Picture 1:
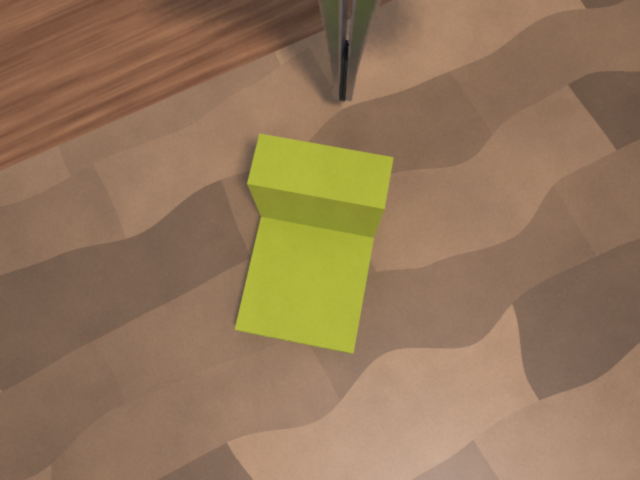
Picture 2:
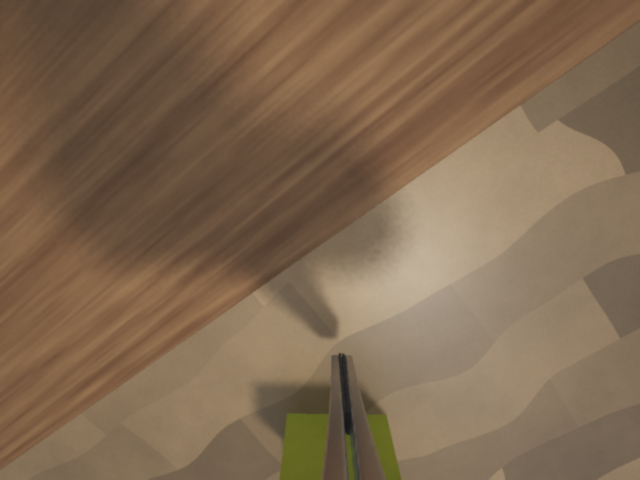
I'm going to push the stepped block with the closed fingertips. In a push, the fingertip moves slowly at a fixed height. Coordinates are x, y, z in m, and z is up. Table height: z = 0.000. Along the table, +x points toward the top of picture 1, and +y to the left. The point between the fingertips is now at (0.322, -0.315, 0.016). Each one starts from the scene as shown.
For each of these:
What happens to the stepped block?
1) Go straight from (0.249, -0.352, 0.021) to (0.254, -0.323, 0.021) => It slides along with almost no turn.
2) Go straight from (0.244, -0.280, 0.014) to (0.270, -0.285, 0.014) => It slides, and turns clockwise by about 20° (seen from above).
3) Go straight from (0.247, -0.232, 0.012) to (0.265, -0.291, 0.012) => It slides, and turns clockwise by about 20° (seen from above).
